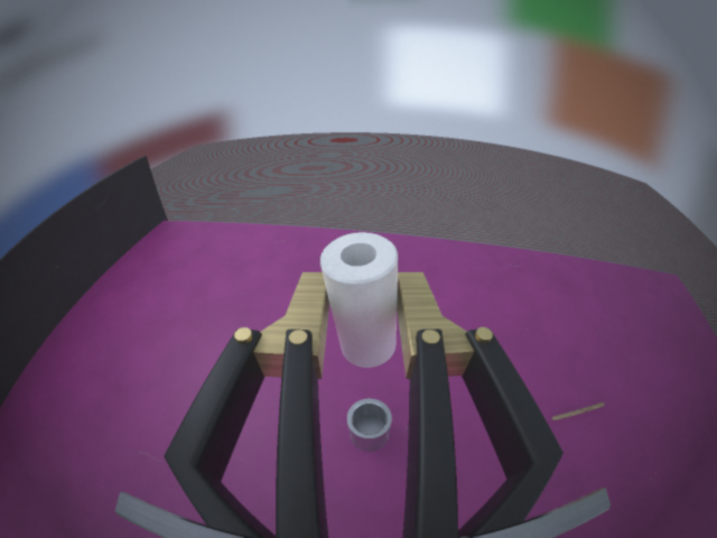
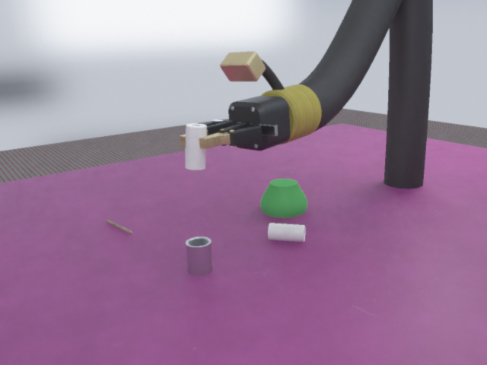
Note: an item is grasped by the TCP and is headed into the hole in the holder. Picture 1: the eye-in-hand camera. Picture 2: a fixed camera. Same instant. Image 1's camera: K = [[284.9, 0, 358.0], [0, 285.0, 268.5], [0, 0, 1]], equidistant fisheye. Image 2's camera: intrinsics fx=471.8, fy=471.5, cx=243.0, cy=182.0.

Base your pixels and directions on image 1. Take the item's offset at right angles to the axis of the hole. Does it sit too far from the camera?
No.

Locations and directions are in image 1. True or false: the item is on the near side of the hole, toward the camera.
True

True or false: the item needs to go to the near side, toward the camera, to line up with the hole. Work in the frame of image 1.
False

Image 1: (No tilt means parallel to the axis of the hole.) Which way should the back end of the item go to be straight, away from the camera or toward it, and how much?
Away from the camera, 4 degrees.

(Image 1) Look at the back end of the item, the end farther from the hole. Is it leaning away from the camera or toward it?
Toward it

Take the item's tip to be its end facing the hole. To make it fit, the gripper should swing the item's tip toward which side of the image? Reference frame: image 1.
Left

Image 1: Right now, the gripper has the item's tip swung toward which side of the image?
Right
